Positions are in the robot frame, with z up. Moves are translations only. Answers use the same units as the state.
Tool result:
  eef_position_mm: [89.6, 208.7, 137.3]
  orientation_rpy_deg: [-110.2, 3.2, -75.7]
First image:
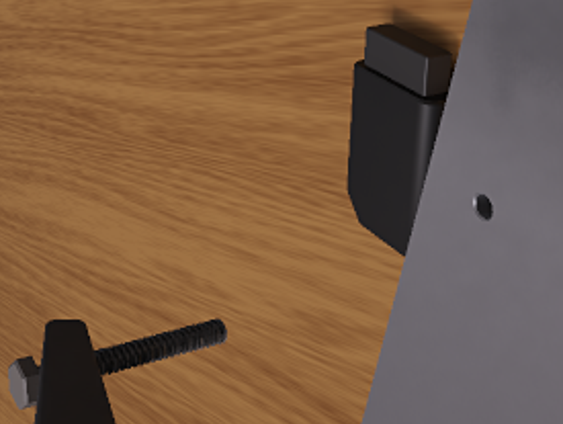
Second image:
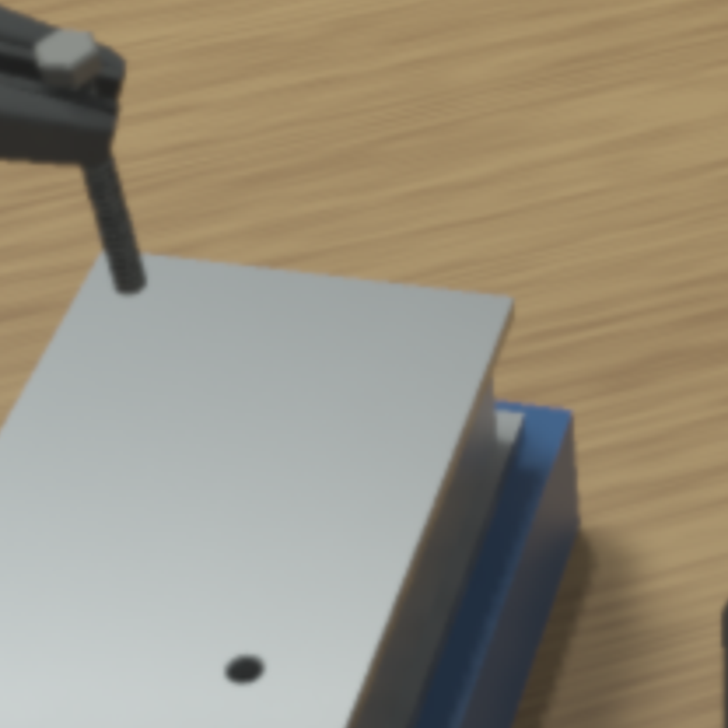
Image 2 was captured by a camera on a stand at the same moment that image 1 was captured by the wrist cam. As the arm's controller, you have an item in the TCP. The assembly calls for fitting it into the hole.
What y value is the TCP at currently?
208.7

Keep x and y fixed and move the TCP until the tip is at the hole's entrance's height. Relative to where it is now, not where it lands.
[0.0, 0.0, -43.8]

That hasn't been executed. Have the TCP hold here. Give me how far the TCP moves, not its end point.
[0.0, 0.0, 0.0]
